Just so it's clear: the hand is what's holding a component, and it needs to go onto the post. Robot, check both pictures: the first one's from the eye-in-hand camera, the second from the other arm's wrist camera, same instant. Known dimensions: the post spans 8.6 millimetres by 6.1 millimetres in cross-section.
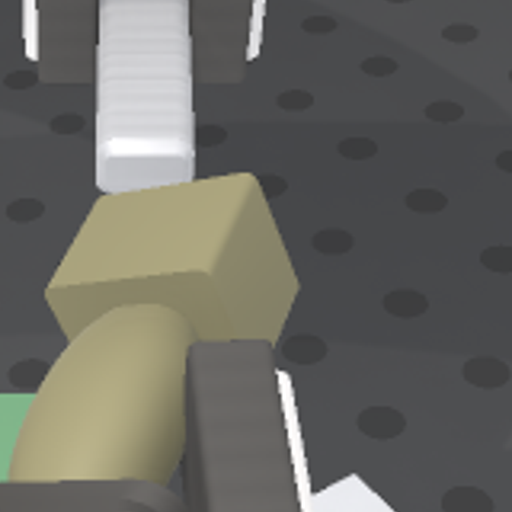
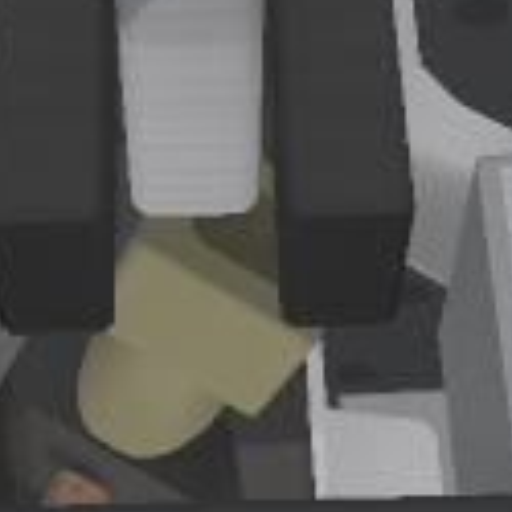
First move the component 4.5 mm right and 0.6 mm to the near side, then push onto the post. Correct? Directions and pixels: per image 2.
Not yet. That move goes the wrong way. Tilt the component's tail end 19 degrees right and 2 degrees to the far side, pivoting on its leading end. Roll it 25 degrees clockwise, as seen from its tail end. Shift the component 4.5 mm left and 0.6 mm to the near side. Then slide it straight on.
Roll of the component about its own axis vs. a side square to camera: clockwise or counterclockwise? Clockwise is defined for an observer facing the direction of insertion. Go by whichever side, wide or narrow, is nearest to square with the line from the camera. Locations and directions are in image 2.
Clockwise
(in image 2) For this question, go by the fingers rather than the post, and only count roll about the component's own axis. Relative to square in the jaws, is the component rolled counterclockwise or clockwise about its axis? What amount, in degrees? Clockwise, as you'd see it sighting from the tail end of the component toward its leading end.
Counterclockwise, 25 degrees
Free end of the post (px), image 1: (144, 174)
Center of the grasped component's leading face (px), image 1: (198, 241)
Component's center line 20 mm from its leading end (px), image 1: (117, 406)
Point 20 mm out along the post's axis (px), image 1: (146, 341)
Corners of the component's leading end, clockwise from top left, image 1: (94, 194), (255, 168), (303, 289), (148, 305)
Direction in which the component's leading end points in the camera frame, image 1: [0.39, -0.72, 0.57]
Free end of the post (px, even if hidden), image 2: (194, 181)
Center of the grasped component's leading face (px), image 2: (257, 230)
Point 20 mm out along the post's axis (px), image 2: (197, 311)
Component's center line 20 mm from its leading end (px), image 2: (170, 351)
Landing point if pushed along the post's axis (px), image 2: (259, 174)
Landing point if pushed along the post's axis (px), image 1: (195, 178)
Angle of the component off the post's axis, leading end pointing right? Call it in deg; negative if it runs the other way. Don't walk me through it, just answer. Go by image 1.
+19
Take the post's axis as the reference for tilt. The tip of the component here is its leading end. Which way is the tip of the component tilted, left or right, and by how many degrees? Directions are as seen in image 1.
Right, 19 degrees
